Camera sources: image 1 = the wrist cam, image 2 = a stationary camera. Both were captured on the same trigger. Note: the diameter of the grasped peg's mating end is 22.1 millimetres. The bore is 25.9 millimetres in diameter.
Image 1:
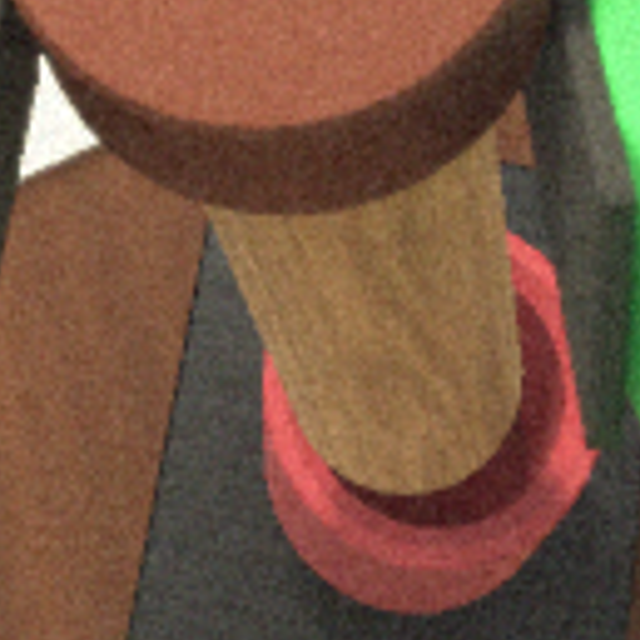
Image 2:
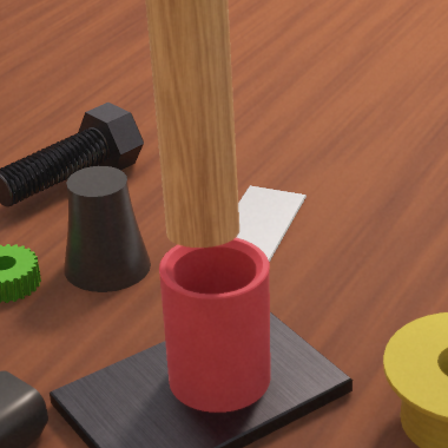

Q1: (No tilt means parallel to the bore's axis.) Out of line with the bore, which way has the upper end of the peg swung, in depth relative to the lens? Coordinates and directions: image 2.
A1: Away from the lens
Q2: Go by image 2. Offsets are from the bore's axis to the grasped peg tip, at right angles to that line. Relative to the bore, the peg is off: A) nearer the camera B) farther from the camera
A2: B
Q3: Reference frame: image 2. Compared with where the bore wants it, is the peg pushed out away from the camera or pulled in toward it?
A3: Pushed out
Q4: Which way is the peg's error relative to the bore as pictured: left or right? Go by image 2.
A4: Left
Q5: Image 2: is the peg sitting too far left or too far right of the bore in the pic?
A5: too far left
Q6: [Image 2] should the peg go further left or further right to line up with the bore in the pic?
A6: further right
